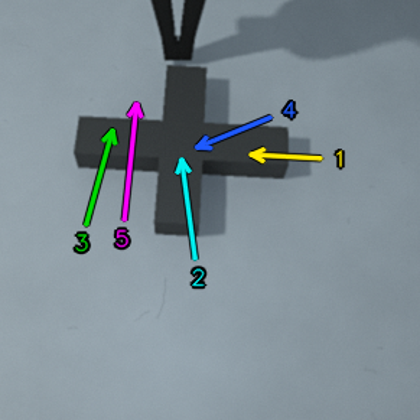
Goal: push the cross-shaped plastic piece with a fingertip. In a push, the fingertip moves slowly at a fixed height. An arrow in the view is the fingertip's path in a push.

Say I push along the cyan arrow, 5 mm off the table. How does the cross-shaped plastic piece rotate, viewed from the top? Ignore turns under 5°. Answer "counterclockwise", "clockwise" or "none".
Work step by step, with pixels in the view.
The push goes from (195, 258) to (181, 160).
In the view, it goes mostly up.
The center of mass is at (181, 147). Projected to the push's height, it's at (181, 152).
The push's line passes through the center of mass.
Pushing up, through the center of mass, slides it with almost no turn.
Answer: none
